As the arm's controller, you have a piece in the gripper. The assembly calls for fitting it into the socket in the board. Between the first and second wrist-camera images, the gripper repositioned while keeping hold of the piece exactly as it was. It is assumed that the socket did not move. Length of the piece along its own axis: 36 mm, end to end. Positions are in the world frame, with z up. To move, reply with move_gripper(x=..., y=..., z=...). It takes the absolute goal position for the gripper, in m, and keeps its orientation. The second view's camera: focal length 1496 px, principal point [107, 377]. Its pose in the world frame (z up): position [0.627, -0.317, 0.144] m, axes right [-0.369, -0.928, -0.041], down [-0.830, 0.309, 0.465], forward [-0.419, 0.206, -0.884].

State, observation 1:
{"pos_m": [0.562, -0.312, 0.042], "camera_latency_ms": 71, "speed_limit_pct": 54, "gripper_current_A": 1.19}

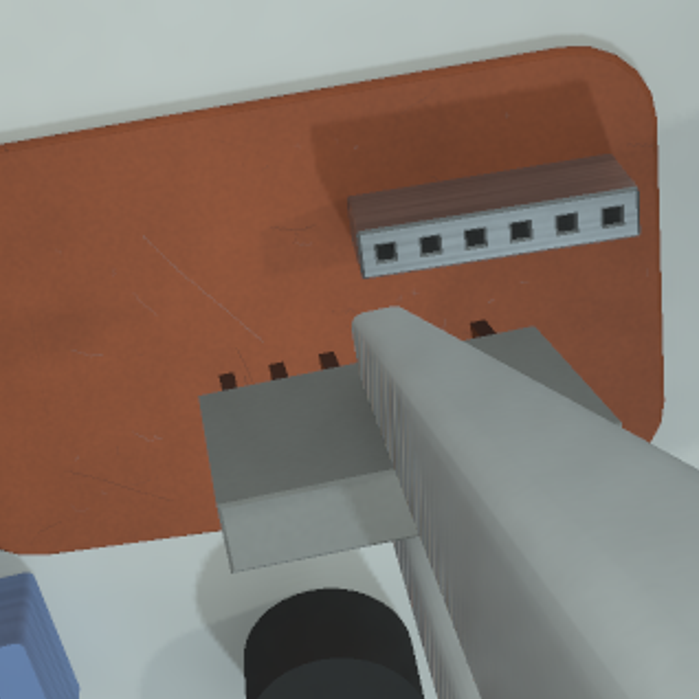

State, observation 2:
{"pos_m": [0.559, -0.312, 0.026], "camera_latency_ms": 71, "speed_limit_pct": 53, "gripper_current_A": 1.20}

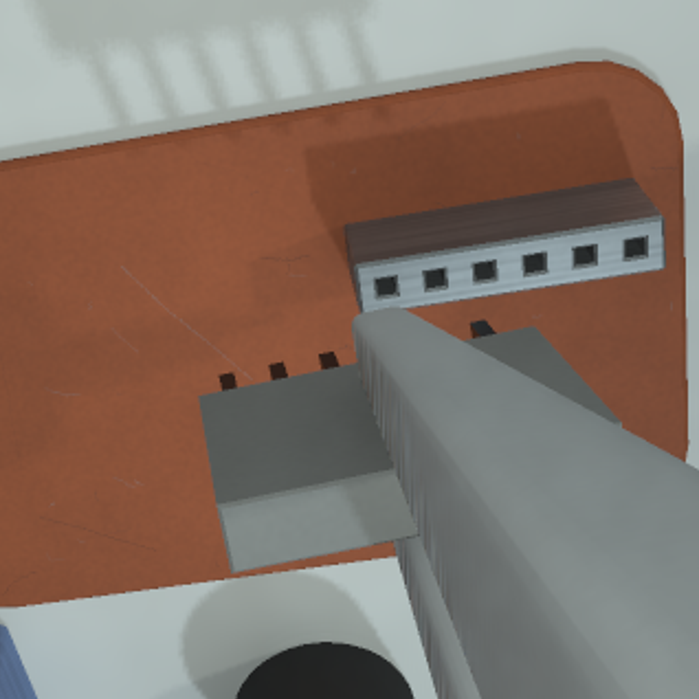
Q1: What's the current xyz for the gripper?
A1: [0.559, -0.312, 0.026]
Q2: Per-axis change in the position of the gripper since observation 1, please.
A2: [-0.003, 0.000, -0.016]
